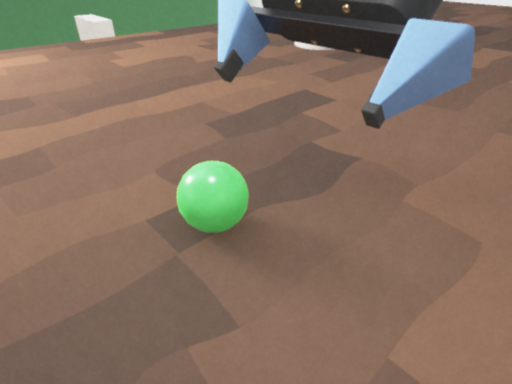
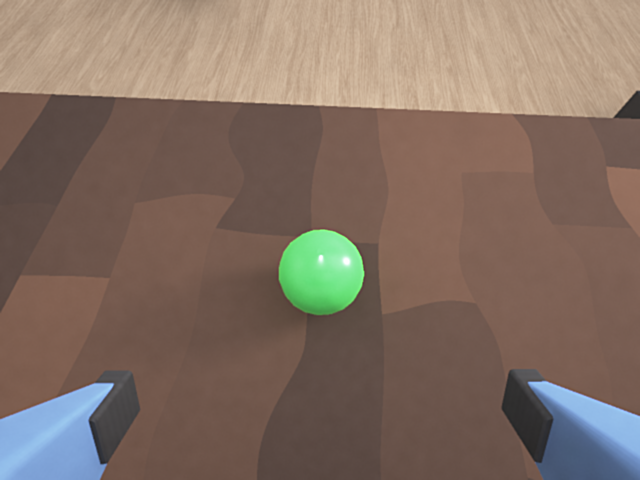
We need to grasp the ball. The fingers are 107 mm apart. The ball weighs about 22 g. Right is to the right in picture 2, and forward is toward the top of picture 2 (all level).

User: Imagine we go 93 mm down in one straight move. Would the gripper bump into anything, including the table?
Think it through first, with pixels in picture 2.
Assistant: Path of the gripper's tip: (320, 390) to (320, 416)
Height above the table: 67 mm to -25 mm
After 63 mm, a finger hits the table at (199, 425).
Answer: Yes
